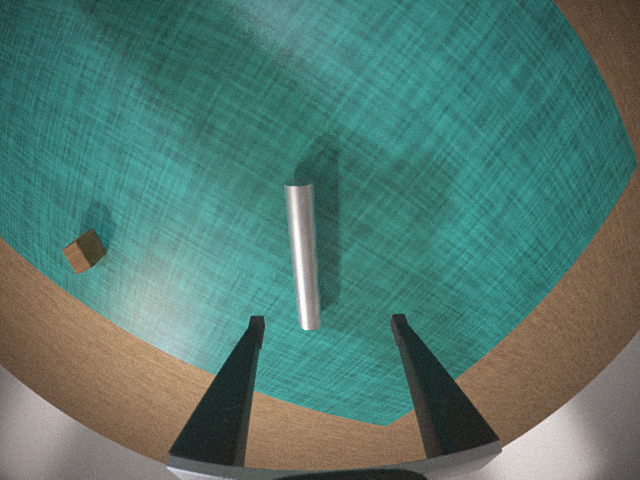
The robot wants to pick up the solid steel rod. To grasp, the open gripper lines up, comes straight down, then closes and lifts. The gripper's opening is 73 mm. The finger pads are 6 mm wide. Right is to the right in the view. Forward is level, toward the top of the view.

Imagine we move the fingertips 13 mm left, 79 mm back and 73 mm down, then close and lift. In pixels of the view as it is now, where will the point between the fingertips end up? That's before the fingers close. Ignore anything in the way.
[308, 328]

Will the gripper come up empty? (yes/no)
yes

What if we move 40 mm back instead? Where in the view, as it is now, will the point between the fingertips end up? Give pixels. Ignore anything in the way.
[327, 364]

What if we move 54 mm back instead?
[327, 376]

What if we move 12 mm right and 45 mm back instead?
[345, 367]

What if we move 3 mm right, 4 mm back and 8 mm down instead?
[333, 317]

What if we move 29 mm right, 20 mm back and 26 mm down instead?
[368, 315]

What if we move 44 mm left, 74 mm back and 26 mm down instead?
[270, 364]

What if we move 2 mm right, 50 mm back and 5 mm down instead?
[330, 367]

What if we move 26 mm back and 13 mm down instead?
[326, 336]
